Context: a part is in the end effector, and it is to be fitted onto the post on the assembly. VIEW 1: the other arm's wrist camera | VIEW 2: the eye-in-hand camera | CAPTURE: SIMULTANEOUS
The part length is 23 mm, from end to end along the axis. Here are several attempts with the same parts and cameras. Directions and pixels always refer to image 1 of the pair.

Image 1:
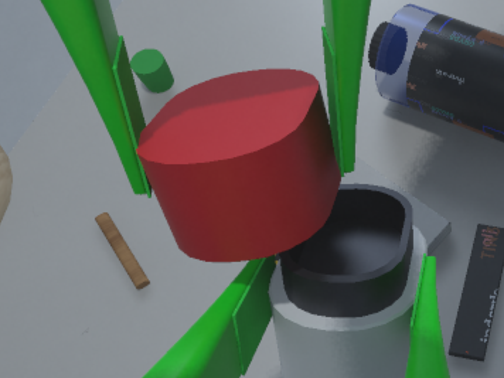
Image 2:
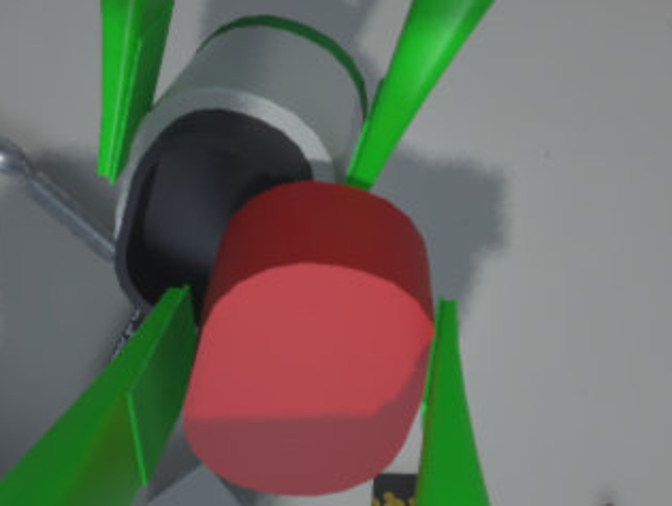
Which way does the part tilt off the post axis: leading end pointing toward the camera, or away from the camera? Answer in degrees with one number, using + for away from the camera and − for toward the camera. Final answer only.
-3

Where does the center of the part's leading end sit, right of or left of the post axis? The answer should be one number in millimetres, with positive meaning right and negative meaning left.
-18.2

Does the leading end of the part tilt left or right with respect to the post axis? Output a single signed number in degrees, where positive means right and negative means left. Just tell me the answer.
8

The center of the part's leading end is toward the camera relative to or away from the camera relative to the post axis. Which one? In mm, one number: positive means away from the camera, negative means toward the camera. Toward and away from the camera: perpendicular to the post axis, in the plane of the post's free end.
6.1

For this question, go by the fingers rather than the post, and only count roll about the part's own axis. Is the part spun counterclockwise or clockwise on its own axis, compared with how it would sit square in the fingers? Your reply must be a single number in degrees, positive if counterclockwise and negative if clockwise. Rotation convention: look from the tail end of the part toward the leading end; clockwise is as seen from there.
-18
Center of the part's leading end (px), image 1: (263, 203)

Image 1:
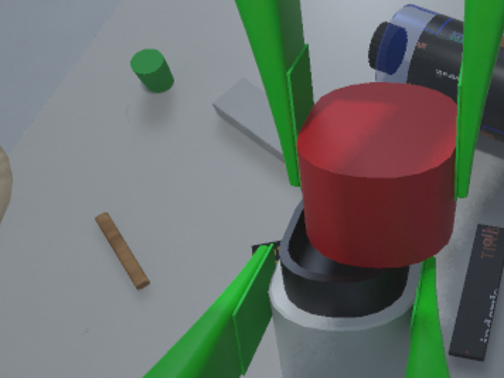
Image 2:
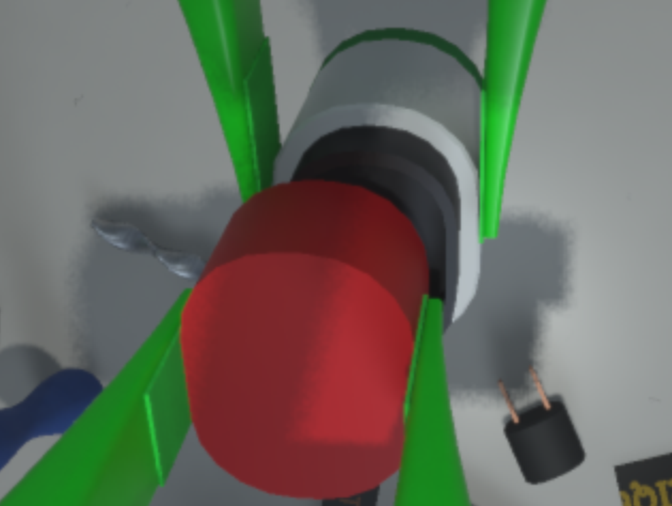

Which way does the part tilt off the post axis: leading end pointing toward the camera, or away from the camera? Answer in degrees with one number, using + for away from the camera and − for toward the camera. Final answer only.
0

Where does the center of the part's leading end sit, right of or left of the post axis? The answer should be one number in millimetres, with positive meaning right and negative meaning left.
8.6

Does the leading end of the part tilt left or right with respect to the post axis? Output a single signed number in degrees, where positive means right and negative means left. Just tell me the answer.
0

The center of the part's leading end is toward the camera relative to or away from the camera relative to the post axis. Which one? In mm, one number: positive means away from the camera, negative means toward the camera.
6.4

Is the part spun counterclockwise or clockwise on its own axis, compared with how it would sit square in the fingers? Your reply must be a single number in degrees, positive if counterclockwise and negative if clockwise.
0
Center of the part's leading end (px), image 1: (385, 211)

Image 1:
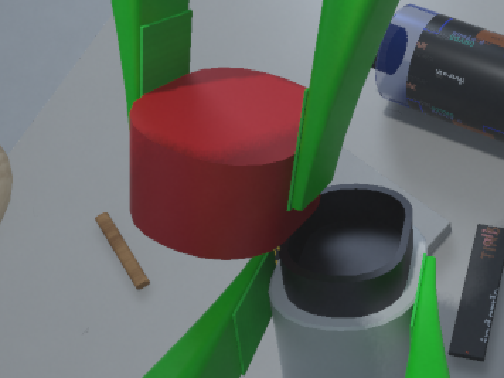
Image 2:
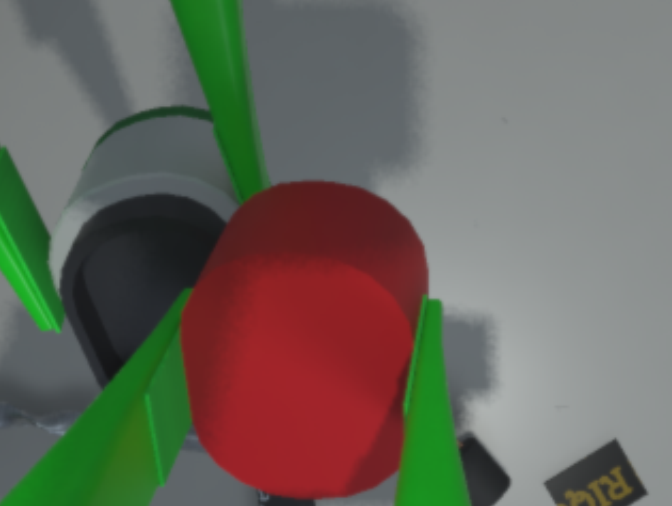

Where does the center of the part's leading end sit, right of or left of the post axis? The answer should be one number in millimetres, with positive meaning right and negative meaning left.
-25.0

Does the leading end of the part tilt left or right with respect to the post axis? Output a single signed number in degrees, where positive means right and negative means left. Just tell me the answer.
-13

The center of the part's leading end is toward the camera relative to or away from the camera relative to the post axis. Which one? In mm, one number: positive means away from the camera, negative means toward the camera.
9.5

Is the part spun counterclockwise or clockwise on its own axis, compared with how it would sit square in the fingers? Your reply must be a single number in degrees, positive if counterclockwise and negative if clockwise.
0
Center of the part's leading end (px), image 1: (231, 201)

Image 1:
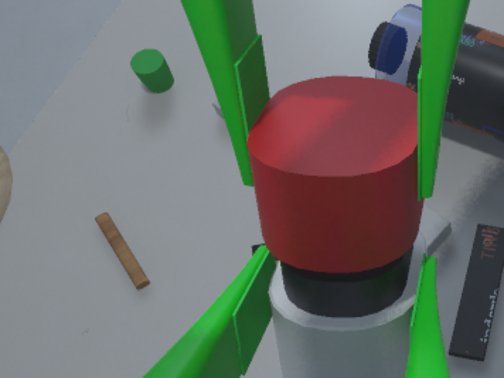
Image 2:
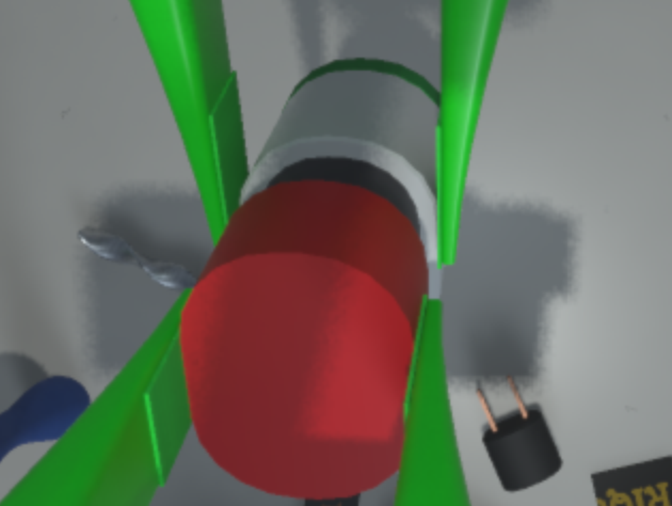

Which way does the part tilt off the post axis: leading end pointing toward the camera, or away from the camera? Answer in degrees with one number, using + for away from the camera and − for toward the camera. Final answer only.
0

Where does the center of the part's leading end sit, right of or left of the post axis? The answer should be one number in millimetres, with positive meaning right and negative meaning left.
0.0

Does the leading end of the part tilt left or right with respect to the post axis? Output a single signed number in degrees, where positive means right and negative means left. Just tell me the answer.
0

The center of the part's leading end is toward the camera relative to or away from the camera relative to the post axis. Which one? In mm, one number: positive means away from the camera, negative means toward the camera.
0.0

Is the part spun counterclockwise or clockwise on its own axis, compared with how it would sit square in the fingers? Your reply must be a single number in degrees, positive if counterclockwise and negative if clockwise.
0
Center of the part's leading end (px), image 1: (347, 211)

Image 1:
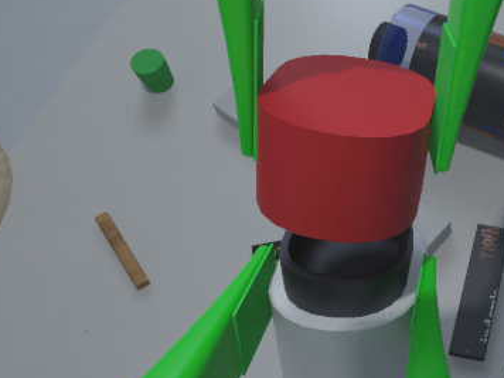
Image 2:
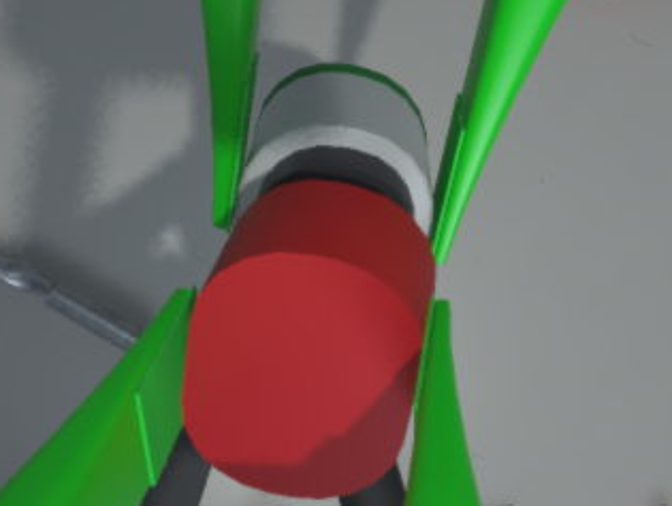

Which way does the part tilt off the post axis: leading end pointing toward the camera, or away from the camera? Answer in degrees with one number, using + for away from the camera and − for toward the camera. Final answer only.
-4

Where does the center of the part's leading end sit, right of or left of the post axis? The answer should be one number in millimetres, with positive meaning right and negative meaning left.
-0.3

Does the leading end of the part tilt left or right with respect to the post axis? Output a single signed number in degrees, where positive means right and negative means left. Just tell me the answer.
-8

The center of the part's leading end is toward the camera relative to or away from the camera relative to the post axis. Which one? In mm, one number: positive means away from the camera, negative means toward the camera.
0.3

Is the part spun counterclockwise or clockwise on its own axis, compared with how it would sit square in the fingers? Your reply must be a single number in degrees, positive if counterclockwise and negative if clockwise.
-12
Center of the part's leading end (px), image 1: (344, 189)

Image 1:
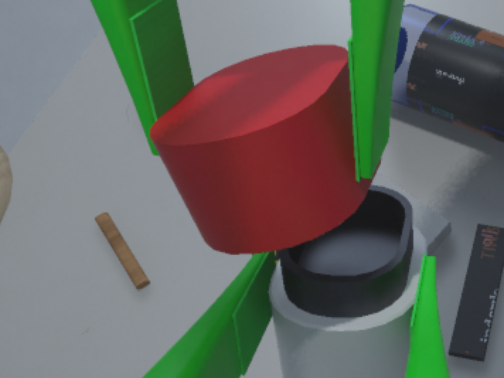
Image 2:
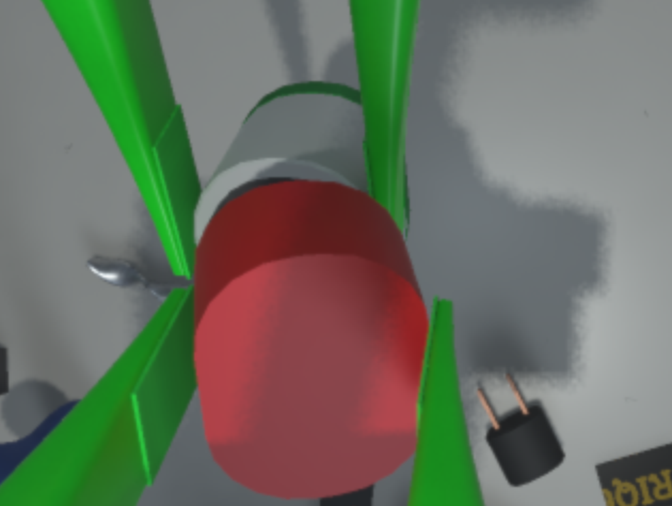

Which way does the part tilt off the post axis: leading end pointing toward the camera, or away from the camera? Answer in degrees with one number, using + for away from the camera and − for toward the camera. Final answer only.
-6

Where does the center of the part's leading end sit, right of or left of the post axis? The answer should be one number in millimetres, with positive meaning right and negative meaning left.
-10.2

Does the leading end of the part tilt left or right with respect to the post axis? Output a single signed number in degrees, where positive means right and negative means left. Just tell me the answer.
14

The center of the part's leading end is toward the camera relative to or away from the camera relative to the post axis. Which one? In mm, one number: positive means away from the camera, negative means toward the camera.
-6.4

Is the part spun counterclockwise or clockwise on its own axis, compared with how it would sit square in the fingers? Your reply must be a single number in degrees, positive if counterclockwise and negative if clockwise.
0
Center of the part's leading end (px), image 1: (297, 191)
